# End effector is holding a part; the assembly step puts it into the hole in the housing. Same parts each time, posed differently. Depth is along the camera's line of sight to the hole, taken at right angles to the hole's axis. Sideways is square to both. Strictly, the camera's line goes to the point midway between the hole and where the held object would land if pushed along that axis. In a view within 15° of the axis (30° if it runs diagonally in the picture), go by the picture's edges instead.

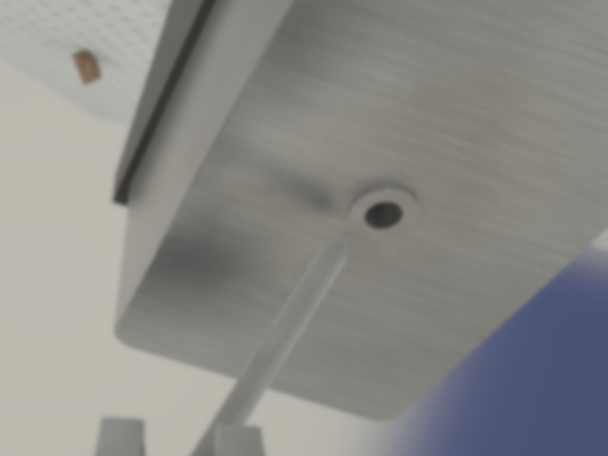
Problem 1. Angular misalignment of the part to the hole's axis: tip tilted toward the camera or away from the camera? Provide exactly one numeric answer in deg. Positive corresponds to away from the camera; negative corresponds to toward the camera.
-4

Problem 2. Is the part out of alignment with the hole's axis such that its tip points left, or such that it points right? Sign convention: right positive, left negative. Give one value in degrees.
32

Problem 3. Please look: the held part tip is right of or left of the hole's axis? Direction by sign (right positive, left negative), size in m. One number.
-0.008

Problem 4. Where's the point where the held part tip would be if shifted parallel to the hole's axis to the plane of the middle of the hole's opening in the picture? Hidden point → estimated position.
[337, 231]

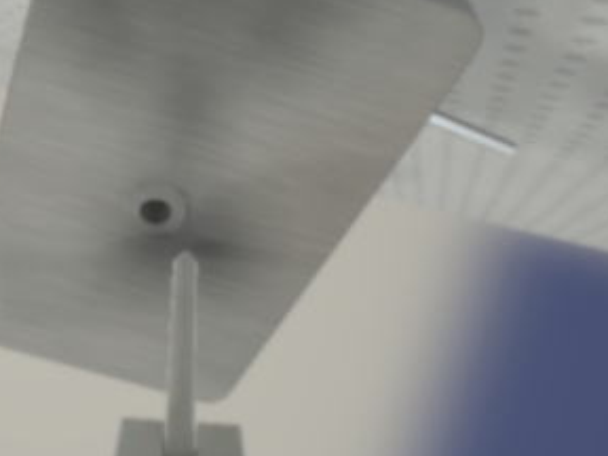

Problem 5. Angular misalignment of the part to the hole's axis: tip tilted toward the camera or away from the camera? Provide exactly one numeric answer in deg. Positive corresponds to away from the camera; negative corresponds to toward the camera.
0

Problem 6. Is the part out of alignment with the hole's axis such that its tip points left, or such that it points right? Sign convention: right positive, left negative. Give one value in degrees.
0

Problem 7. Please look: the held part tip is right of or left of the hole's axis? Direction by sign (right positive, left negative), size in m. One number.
0.006

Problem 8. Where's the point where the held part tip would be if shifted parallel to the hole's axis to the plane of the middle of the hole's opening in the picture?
[185, 251]

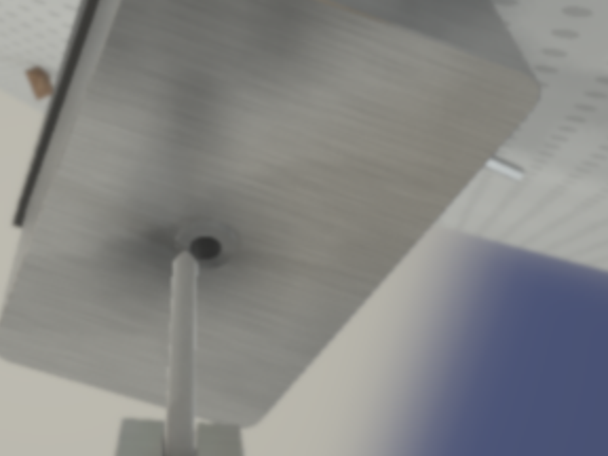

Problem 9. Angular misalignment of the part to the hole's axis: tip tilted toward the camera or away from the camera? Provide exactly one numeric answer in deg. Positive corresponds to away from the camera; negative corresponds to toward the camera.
0

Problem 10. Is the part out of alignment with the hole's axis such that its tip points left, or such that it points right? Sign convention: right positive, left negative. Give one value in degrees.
0

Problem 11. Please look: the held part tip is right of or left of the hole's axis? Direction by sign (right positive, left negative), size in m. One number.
-0.004

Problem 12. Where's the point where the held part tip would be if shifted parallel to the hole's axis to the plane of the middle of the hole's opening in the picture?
[185, 254]

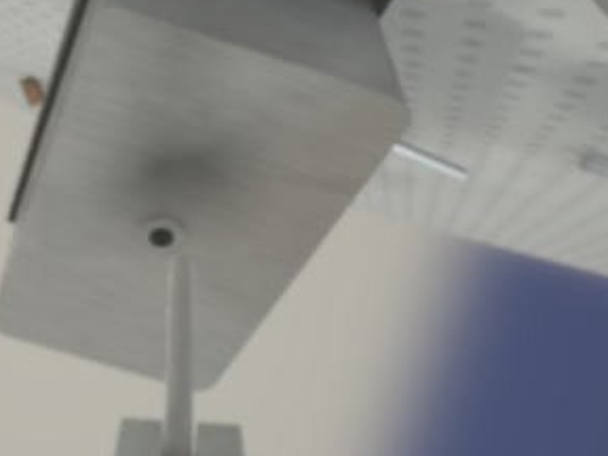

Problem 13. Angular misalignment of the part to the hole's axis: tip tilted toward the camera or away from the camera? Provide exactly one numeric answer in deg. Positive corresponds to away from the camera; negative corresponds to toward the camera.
0

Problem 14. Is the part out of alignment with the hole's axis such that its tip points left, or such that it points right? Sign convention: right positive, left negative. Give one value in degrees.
0

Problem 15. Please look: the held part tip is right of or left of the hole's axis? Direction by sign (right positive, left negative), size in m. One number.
0.005

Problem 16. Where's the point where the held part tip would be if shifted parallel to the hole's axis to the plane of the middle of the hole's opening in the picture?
[184, 169]
